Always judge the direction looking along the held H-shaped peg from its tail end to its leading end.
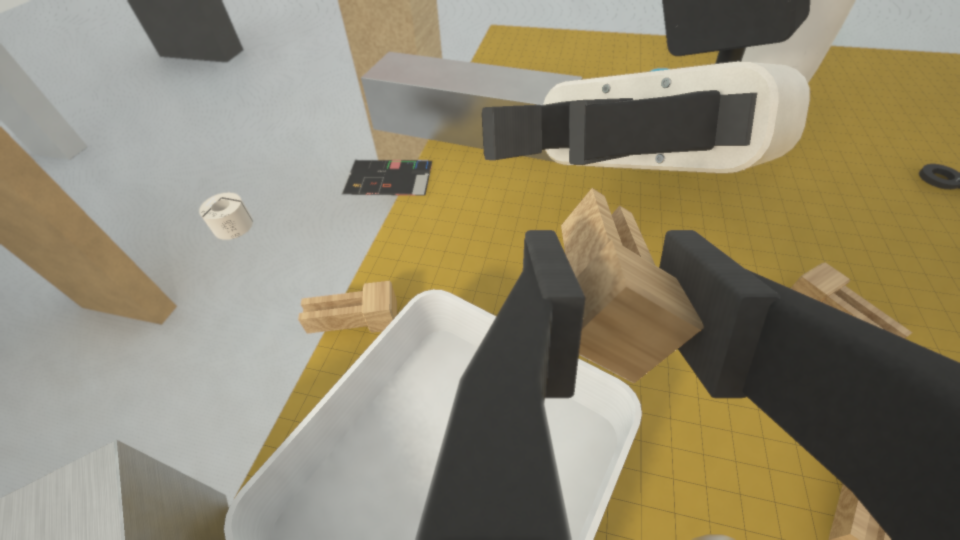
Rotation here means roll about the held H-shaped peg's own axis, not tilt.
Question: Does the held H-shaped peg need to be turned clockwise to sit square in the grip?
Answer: no

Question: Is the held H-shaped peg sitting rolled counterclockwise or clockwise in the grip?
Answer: clockwise
